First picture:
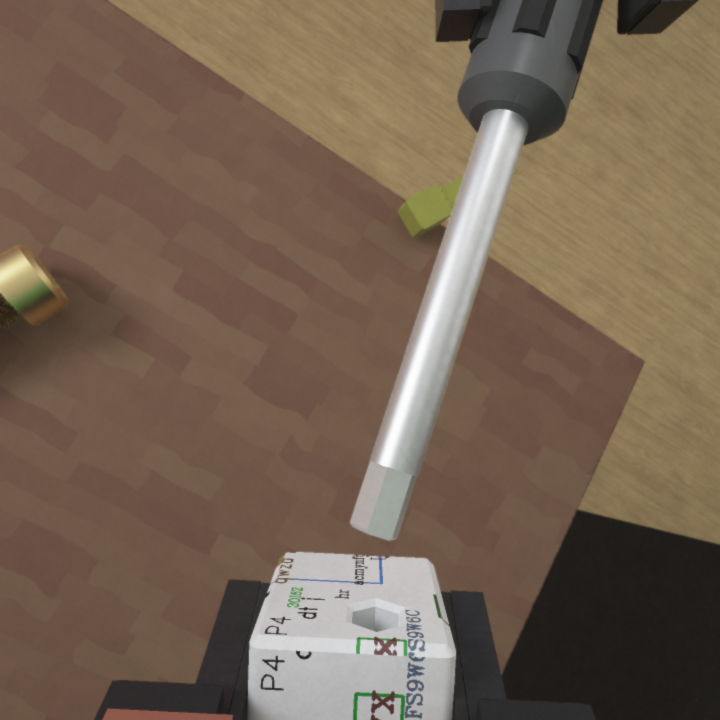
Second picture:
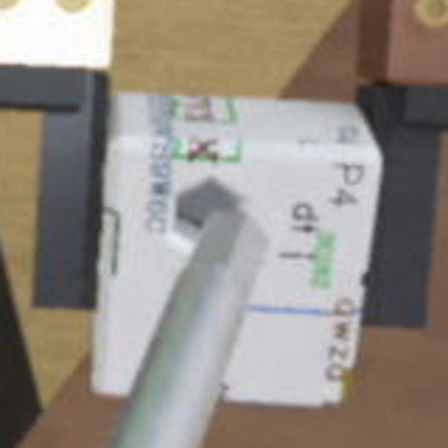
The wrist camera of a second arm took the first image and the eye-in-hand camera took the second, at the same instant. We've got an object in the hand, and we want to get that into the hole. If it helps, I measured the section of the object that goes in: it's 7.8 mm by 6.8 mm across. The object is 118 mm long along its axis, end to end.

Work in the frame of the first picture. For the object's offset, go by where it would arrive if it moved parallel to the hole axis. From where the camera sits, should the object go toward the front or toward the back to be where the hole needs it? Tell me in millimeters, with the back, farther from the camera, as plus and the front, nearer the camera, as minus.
+4.6 mm
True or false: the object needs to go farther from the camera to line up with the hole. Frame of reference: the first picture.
True
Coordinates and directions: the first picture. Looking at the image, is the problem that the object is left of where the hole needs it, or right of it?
It's left of it.
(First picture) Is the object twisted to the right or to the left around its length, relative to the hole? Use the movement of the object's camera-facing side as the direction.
Left
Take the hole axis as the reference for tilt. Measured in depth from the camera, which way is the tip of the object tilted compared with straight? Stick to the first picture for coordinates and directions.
Toward the camera
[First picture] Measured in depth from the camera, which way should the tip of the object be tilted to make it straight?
Away from the camera
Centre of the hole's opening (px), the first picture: [376, 614]
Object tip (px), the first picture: [372, 533]
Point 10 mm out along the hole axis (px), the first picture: [379, 553]
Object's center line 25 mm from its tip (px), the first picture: [423, 376]
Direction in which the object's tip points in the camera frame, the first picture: [-0.32, 0.93, -0.16]
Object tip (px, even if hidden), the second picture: [234, 235]
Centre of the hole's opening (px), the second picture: [208, 219]
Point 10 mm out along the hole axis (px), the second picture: [214, 255]
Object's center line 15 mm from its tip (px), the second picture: [200, 323]
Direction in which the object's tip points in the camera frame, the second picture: [0.36, -0.58, 0.73]
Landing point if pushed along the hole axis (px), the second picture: [223, 182]
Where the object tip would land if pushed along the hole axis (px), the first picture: [368, 628]
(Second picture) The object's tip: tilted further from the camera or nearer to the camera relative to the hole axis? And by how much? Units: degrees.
9° nearer
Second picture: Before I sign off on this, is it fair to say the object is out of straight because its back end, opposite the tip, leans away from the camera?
Yes
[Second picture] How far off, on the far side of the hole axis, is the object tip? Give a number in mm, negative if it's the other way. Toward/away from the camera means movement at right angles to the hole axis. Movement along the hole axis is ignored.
-4.1
